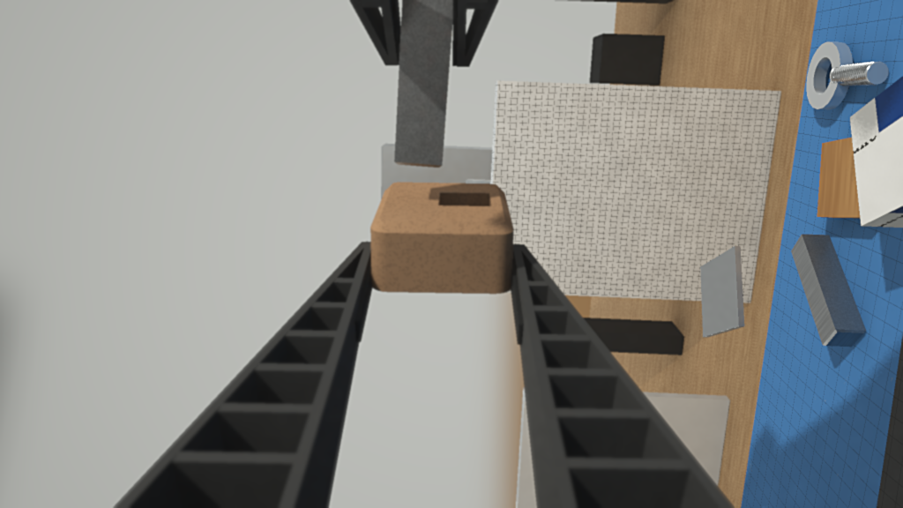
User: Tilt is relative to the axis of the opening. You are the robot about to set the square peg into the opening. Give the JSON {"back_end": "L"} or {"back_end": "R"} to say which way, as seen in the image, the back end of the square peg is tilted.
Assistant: {"back_end": "R"}

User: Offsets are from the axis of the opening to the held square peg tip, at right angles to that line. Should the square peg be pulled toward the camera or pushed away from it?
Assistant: pushed

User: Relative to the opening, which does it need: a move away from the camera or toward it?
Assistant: away

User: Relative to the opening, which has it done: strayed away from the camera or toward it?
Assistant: toward

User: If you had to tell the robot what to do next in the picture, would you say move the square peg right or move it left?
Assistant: I'd say move it right.

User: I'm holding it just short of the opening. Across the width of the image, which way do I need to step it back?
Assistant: To the right.
